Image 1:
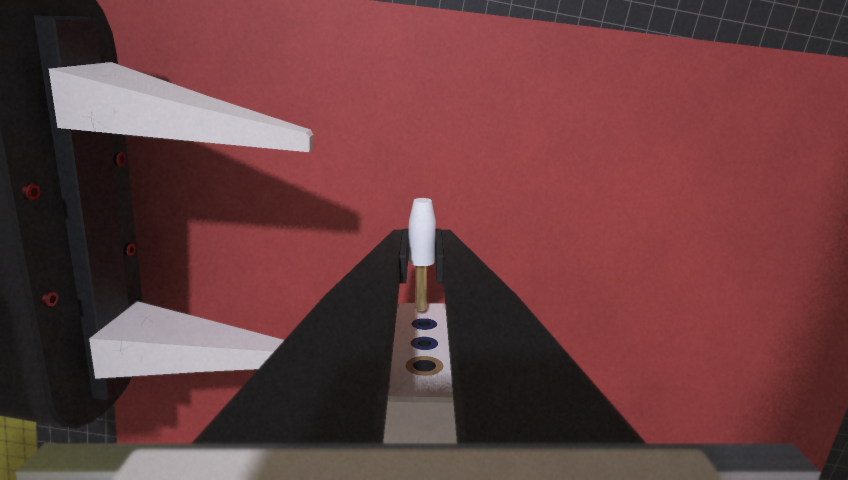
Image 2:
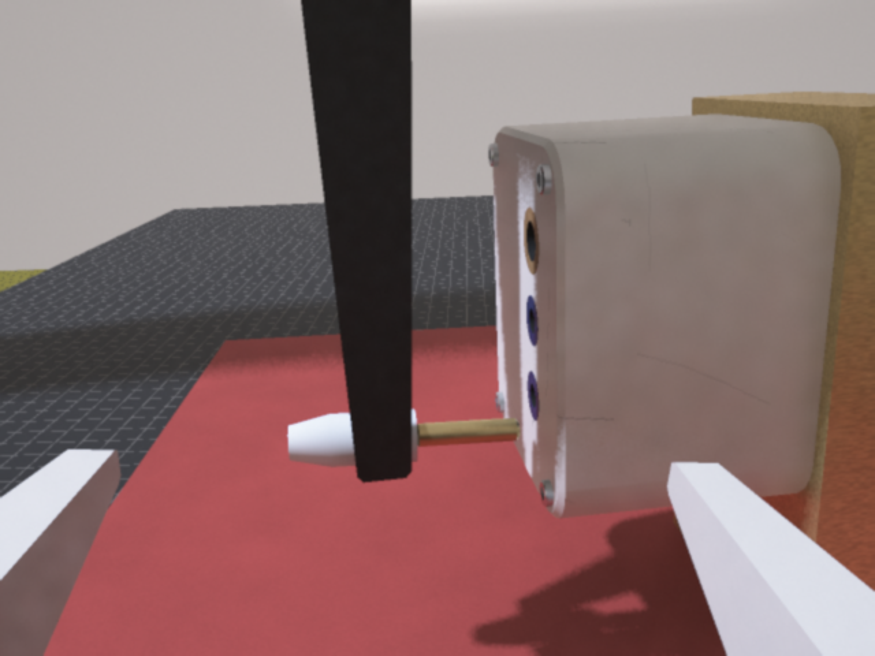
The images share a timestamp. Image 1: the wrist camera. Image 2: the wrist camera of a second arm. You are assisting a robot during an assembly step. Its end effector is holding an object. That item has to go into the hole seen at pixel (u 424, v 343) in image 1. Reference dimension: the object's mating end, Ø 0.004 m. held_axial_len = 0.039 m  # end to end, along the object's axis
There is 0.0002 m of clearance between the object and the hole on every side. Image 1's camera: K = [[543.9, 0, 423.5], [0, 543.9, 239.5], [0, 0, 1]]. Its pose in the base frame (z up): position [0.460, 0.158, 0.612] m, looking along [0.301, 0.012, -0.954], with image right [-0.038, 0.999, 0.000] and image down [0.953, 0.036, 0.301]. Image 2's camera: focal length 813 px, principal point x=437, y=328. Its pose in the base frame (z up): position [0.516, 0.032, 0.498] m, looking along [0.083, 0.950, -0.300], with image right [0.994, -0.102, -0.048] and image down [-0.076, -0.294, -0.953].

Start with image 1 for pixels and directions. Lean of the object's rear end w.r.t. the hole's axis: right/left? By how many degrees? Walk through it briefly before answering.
Tip at x=420, y=309
30 mm back along its center line: x=422, y=227
If it were straight, that would be at x=422, y=226
The difference has a component of 0.0 px right
At about 3.02 px/mm, that's 0.0 / 3.02 = 0.0 mm
Its rear end leans asin(0.0 / 30) = 0° that way
Answer: 0°
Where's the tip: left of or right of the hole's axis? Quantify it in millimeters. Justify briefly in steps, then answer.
Tip at x=420, y=309, hole at x=424, y=343
Gap along the axis ≈ 3.0 mm
Pushed straight in, it lands at x=420, y=316
Its miss has a component of 4.5 px left
Scale that way ≈ 2.99 px/mm
Offset = 4.5 / 2.99 = 1.5 mm
Answer: 1.5 mm left
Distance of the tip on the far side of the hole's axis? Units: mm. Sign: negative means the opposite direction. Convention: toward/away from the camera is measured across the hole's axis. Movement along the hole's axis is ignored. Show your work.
Image 1: tip at x=420, y=309, hole at x=424, y=343
Image 2: tip at x=518, y=429, hole at x=532, y=320
Let g be the gap along the axis, d the offset away from image 1's camera, and s the offset to the right in image 1
s ≈ -1.5 mm
In image 1 it looks 11.7 mm out along the axis: 0.88 g + 0.47 d = 11.7
In image 2 it looks 18.6 mm across the axis (down is positive): 0.95 d - 0.31 s = 18.6
Solving: g = 3.1 mm, d = 19.1 mm
Answer: 19.1
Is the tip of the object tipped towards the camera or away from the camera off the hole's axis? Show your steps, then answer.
If it were straight, the object would be seen about 65° from end-on
It's seen about 63° from end-on
Its rear end leans 65 - 63 = 2° towards the camera, so its tip points away from the camera
Answer: Away
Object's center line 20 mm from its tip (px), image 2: x=403, y=436
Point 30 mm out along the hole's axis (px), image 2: x=354, y=335
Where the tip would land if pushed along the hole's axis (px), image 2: x=535, y=427
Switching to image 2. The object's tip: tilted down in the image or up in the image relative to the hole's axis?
Down
